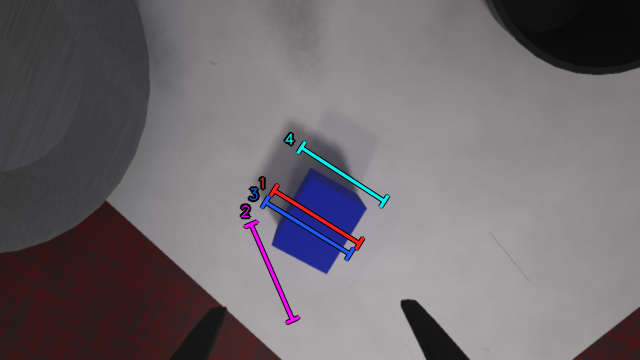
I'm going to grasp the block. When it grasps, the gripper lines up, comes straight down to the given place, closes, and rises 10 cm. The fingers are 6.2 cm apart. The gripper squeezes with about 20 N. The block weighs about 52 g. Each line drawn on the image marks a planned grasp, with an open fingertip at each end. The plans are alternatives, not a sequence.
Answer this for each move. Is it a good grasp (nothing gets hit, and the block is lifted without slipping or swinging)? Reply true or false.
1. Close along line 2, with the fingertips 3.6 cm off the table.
false
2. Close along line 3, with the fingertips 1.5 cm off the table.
true
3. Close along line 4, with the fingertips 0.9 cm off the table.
false
